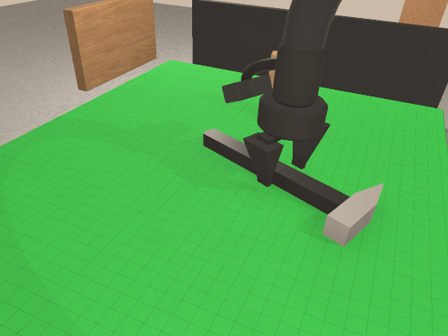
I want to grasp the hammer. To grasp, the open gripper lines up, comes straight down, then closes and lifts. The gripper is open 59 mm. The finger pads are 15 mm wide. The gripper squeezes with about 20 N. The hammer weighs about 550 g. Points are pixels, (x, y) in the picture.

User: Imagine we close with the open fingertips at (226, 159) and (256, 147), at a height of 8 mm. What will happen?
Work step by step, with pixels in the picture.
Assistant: Way in: clear.
The fingers overlap it by 13 mm from their tips.
Width at the pads: 24 mm
Once gripped, the pads press on it head-on.
Weight: about 550 g
Center of mass: (342, 207), 167 mm horizontally from the middle of where it's gripped
That's more twist than the pads can resist.
Answer: It swings in the fingers, since they grip too far from its center of mass.
